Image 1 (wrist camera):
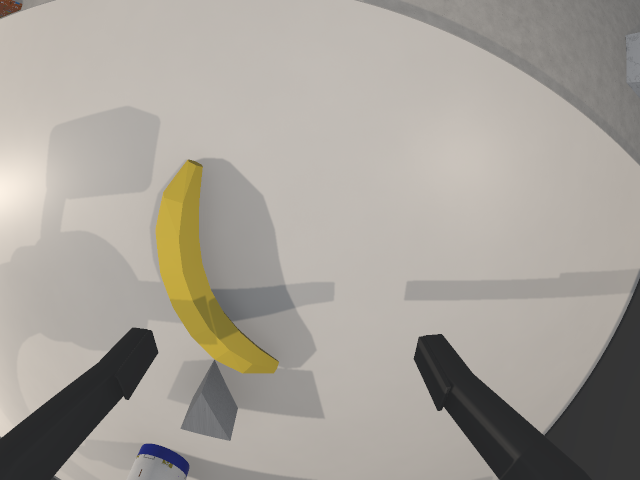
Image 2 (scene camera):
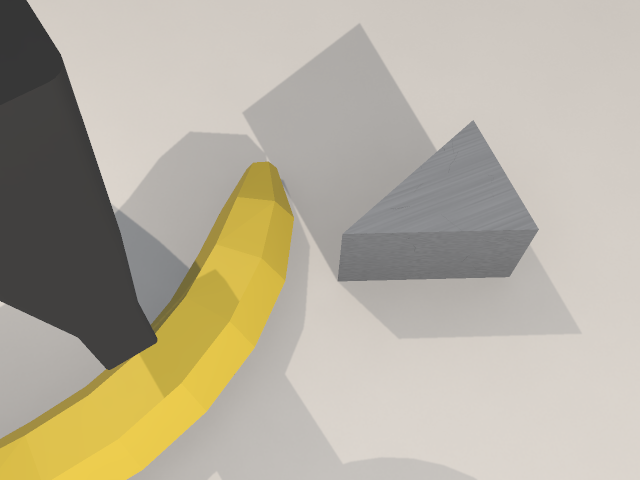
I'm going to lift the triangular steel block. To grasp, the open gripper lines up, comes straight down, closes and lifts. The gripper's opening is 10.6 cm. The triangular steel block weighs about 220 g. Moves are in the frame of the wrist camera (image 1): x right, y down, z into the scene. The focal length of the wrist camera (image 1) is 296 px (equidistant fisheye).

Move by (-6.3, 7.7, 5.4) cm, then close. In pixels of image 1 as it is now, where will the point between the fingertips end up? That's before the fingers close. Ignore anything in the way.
(203, 419)

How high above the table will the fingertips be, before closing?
3.0 cm

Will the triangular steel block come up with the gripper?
Yes.

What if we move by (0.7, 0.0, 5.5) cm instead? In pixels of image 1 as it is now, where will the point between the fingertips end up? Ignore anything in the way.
(305, 315)

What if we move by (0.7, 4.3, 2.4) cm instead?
(303, 411)
